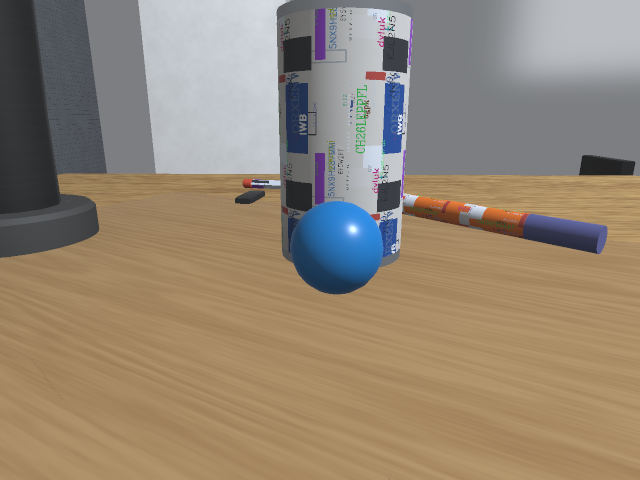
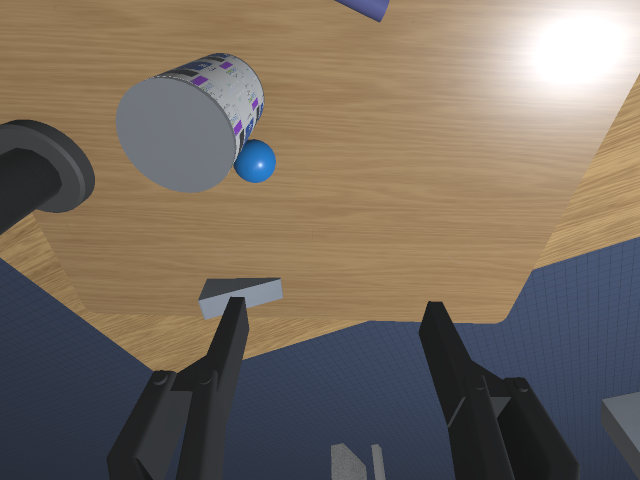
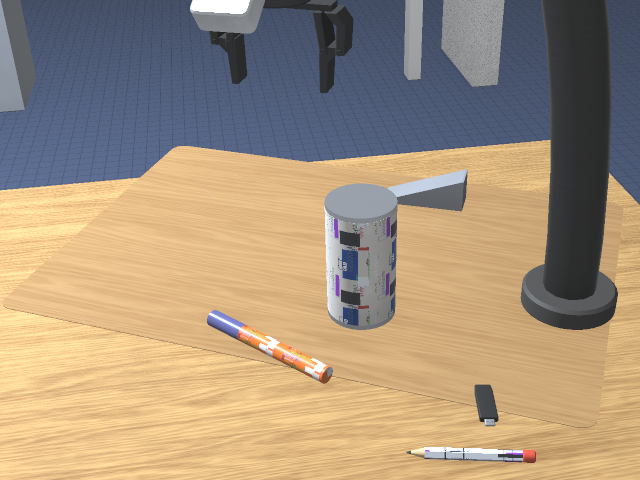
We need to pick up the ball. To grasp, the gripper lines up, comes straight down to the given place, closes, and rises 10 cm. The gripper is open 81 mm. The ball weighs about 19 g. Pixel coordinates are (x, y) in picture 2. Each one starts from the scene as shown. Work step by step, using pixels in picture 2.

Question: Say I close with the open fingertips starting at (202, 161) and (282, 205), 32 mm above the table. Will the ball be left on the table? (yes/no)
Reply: Way in: clear.
The fingers overlap it by 5 mm from their tips.
They meet a corner or a slope.
That's too steep for friction to hold.
Answer: yes

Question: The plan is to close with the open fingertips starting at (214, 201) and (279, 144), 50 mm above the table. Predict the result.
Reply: Way in: clear.
Between the pads: nothing. They close 10 mm short of it.
Answer: The fingers miss it, and close on air.
